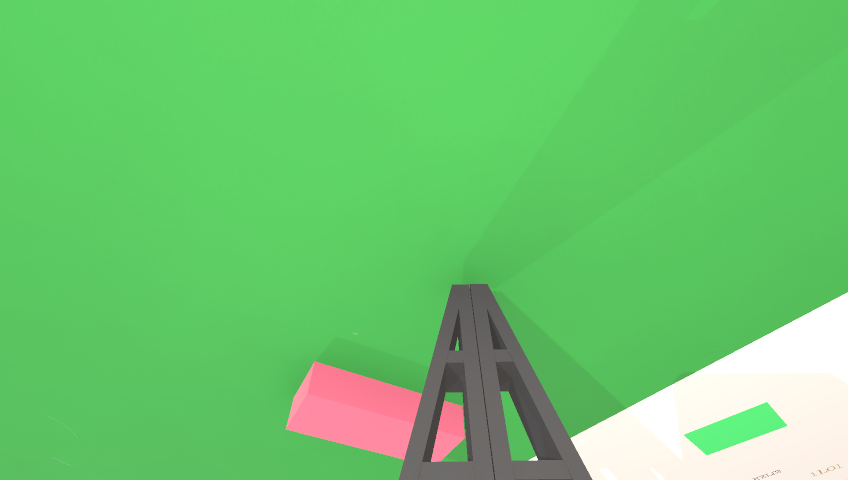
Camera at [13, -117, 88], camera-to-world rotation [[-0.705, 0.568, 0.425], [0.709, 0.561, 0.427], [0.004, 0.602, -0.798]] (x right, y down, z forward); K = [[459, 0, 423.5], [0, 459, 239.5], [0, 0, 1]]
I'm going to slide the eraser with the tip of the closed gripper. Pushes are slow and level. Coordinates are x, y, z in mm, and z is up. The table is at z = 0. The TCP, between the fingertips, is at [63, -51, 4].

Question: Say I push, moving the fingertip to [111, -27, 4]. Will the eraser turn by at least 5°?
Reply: Yes.

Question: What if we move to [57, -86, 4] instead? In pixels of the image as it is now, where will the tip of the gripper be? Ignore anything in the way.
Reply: [381, 202]
